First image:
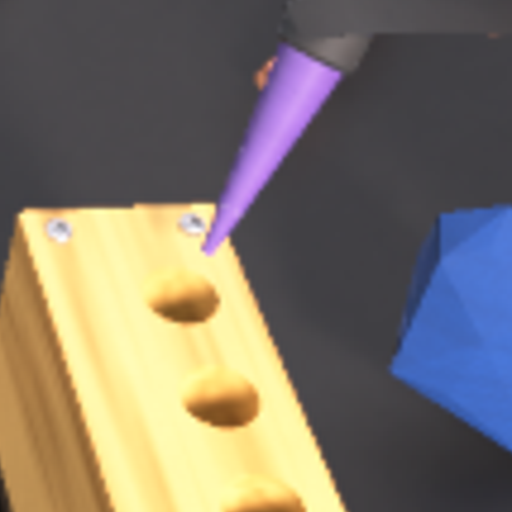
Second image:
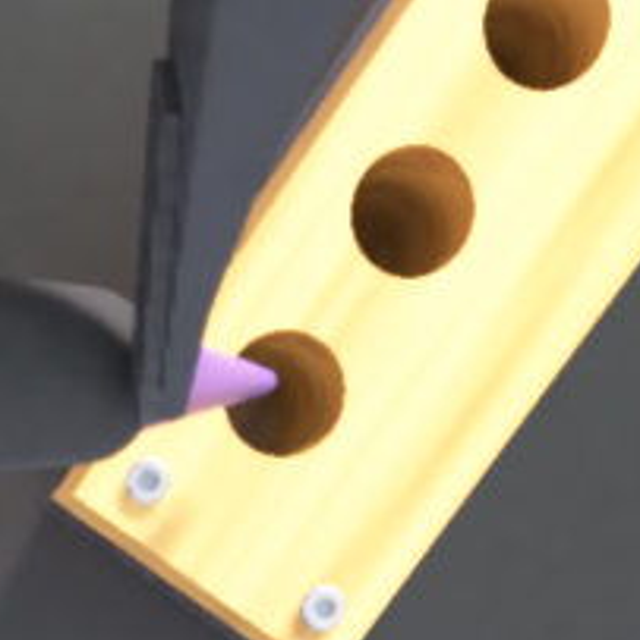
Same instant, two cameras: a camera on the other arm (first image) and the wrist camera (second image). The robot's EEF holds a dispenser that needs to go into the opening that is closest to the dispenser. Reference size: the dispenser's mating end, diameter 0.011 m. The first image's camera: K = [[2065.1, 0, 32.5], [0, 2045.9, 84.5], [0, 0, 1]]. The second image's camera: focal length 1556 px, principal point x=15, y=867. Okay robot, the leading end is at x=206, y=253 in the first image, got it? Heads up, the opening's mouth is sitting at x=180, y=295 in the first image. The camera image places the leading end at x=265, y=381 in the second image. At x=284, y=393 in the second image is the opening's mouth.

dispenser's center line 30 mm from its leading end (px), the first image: x=295, y=88
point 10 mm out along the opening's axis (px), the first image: x=192, y=250
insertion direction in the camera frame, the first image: [-0.16, 0.77, 0.62]
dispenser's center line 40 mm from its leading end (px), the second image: x=61, y=376
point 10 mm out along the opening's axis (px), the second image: x=304, y=386
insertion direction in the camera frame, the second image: [-0.03, -0.22, 0.97]
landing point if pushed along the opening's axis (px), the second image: x=251, y=387
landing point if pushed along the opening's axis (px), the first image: x=196, y=287

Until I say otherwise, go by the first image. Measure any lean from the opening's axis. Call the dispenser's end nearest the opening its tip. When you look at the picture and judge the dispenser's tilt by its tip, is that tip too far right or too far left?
The tip is too far left.

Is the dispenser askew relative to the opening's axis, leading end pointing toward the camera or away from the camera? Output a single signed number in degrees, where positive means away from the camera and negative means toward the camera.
-32

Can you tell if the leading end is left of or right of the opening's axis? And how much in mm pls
right, 2.1 mm

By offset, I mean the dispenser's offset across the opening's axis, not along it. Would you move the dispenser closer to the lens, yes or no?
Yes

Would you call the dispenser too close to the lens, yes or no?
No

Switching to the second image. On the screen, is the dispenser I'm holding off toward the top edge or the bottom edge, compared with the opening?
top

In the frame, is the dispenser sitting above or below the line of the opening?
Above
